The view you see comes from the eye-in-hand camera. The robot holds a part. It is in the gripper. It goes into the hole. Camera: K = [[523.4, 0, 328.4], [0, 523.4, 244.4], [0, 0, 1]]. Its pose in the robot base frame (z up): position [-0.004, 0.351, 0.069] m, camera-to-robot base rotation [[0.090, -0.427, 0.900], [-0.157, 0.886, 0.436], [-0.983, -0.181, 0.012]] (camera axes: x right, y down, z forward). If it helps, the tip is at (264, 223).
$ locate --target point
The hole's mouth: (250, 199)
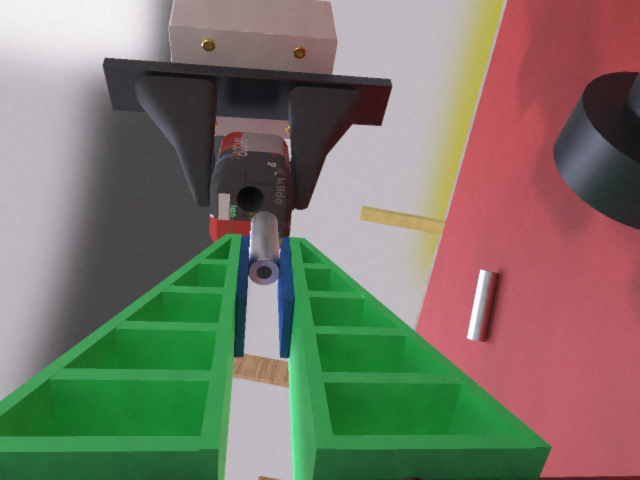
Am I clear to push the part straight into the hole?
Not yet. Move the part 0.0045 m left and 0.0024 m to the near side. Then guide it straight in.
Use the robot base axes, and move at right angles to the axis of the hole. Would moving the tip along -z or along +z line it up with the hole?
+z
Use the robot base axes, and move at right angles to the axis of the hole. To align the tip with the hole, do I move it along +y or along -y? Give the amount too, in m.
-y, 0.0021 m
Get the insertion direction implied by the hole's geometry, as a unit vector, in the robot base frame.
[0.98, 0.00, 0.20]
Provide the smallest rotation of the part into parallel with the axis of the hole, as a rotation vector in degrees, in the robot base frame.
[0, 0, 0]
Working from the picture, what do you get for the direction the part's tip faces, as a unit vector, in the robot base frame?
[0.98, 0.00, 0.20]
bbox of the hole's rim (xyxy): [236, 186, 264, 211]
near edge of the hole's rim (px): (250, 186)
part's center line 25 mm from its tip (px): (264, 264)
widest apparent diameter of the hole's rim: 28 px
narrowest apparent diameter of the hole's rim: 25 px
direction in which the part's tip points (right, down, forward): [-0.11, -0.45, 0.88]
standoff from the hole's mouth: 0.0125 m
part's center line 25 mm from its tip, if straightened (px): (264, 264)
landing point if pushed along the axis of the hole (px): (264, 206)
